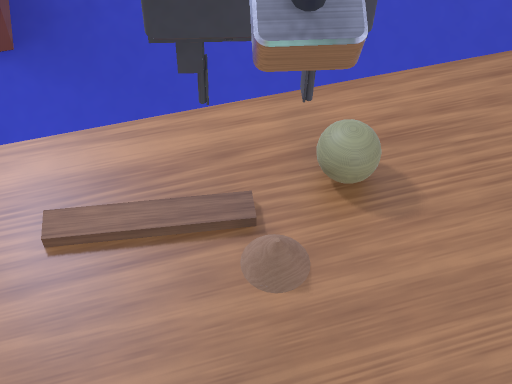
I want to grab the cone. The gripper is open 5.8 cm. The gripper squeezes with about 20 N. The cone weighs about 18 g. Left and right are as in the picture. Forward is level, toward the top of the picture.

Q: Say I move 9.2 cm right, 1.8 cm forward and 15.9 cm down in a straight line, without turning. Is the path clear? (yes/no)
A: yes
